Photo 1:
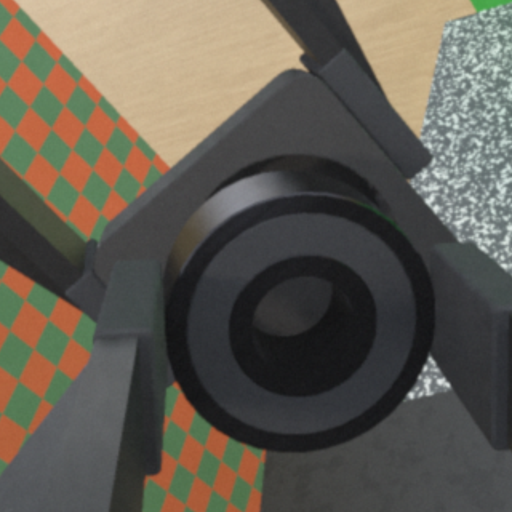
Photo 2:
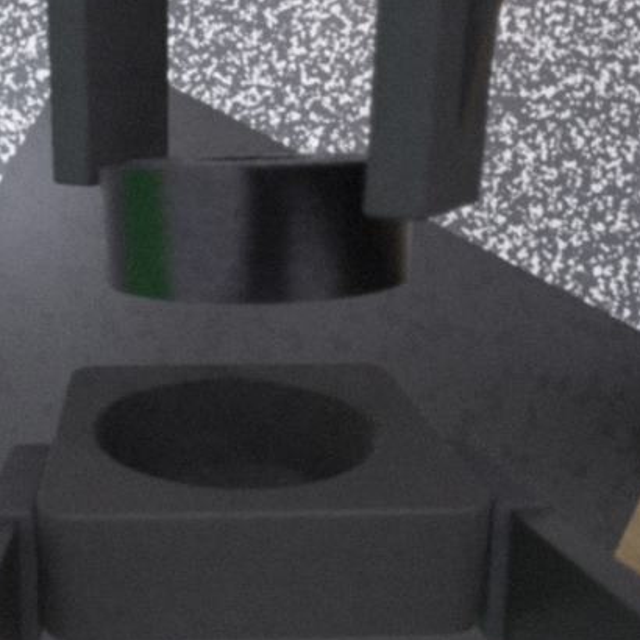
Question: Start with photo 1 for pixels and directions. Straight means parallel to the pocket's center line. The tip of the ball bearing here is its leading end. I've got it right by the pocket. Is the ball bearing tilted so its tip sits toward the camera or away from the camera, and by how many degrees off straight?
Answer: Tip toward the camera, 2.3°

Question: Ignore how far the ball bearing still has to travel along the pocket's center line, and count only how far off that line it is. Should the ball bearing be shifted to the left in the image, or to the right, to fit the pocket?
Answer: It should be shifted to the right.

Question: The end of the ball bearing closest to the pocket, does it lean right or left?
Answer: It leans left.

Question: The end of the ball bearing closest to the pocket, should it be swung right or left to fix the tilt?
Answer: It should be swung right.

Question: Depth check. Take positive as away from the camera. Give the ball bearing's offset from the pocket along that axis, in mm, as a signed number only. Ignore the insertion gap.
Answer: -3
